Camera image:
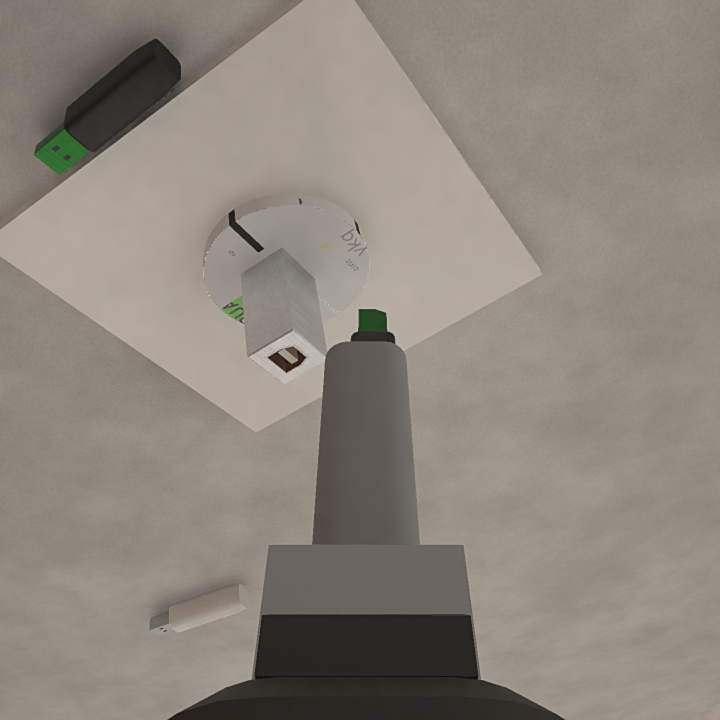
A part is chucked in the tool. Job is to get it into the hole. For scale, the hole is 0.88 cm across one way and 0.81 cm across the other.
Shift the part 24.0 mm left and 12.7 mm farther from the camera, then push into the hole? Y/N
No. Swing the part's tail end 8° right and 14° farther from the camera, pivoting on its tip. Twist it 34° counterclockwise, as seen from its tail end. Then make that move, and push it straight in.
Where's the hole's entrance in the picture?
(288, 358)
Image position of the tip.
(372, 321)
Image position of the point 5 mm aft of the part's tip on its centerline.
(372, 331)
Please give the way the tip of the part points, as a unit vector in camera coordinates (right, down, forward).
[0.00, -0.57, 0.82]
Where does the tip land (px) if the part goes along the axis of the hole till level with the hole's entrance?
(370, 311)
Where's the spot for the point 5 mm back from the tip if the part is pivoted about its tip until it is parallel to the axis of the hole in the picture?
(375, 335)
